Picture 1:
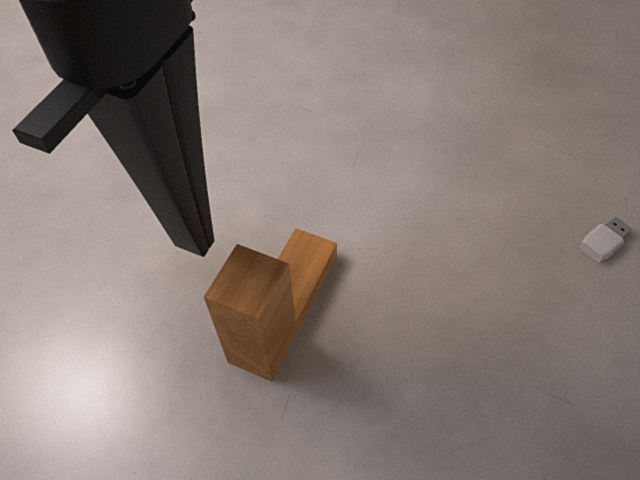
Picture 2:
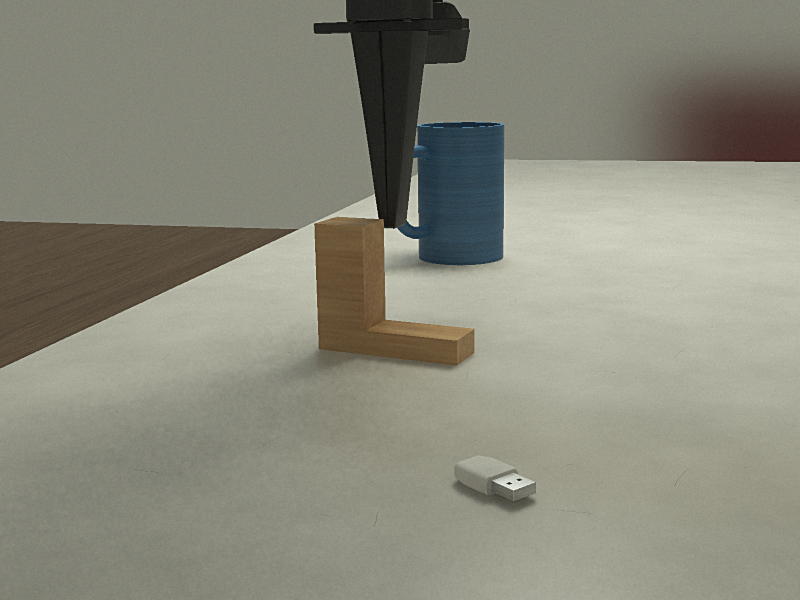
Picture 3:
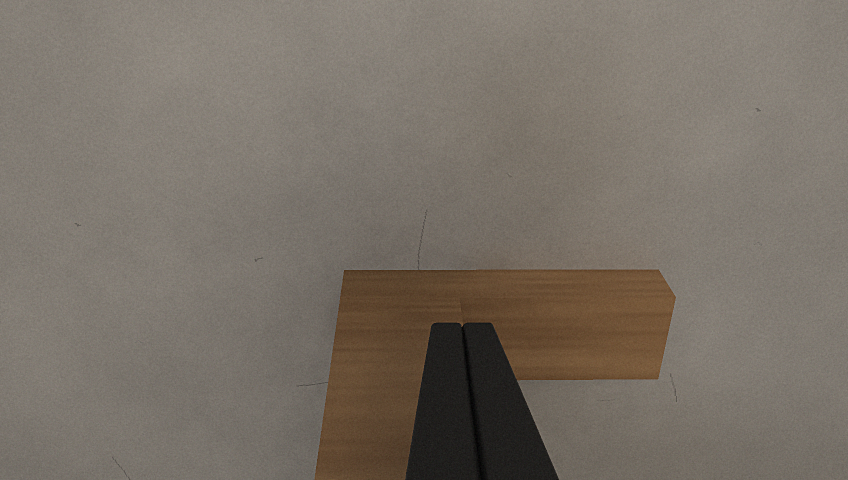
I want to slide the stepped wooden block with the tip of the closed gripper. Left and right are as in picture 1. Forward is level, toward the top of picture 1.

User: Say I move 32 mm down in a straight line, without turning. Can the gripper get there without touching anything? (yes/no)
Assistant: yes
